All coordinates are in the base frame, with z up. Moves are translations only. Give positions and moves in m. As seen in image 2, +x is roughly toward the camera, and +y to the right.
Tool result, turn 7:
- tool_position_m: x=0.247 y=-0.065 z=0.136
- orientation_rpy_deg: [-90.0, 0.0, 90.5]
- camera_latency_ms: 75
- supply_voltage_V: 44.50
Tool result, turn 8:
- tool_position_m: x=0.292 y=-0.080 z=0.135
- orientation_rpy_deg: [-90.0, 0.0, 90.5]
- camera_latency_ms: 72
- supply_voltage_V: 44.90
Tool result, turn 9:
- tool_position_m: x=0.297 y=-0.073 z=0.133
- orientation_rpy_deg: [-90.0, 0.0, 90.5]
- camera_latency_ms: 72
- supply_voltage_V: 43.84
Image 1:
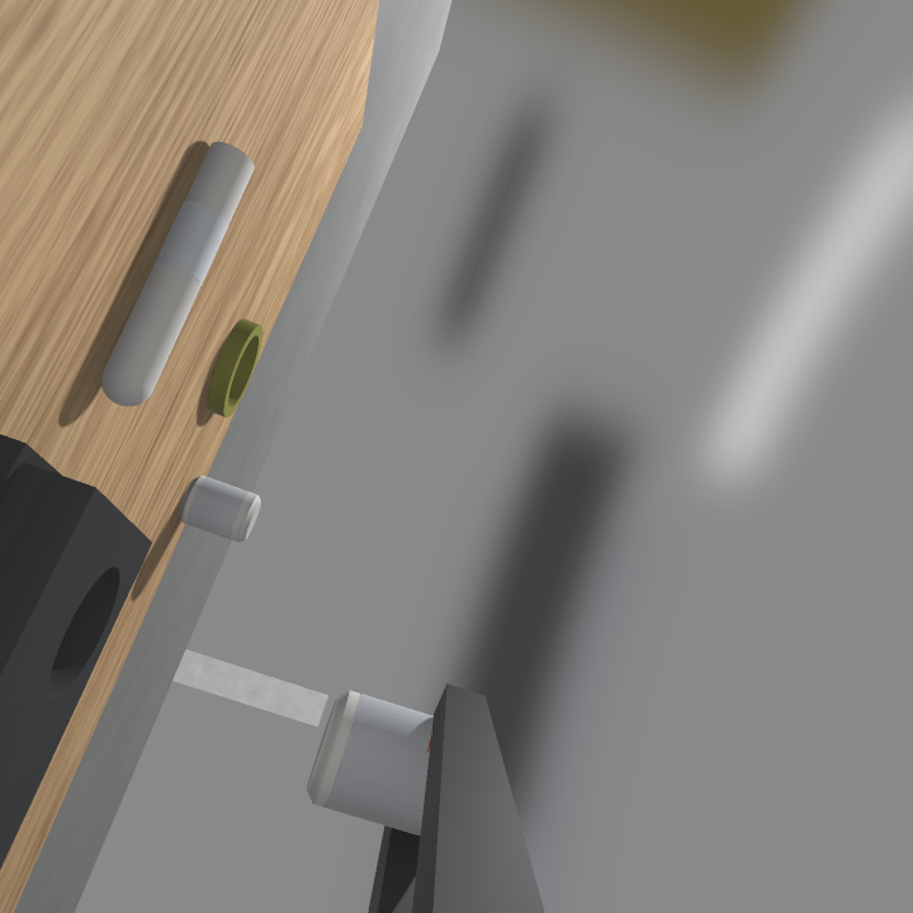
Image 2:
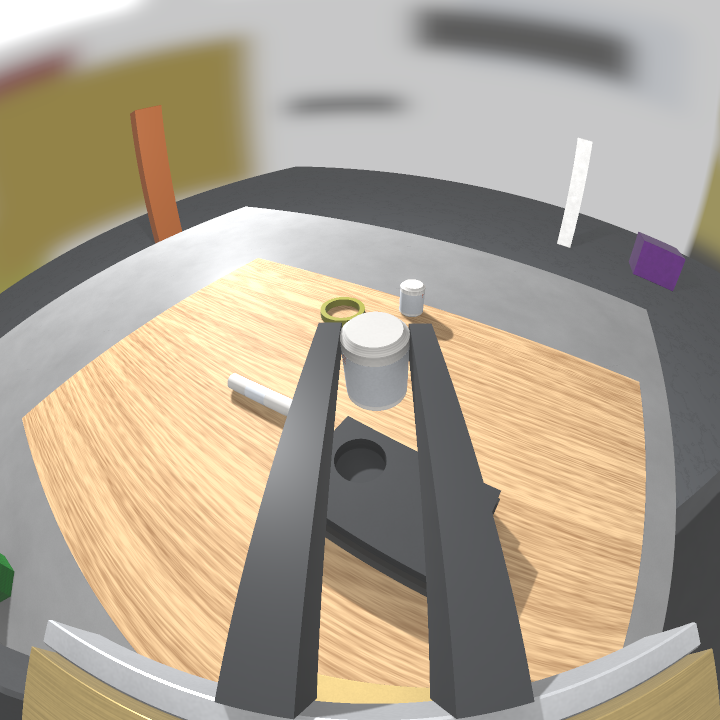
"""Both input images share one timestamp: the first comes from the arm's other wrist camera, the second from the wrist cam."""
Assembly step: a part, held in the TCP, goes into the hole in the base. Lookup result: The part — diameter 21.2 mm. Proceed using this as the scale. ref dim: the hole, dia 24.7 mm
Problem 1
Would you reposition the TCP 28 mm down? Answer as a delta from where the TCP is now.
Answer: x=0.000 y=0.000 z=-0.028
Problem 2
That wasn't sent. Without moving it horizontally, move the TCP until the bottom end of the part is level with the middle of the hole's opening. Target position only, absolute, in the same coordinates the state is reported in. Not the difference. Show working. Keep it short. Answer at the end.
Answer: Now at x=0.297 y=-0.073 z=0.133
Move by x=0.000 y=0.000 z=-0.048
x: 0.297 + 0.000 = 0.297
y: -0.073 + 0.000 = -0.073
z: 0.133 - 0.048 = 0.085
Answer: x=0.297 y=-0.073 z=0.085
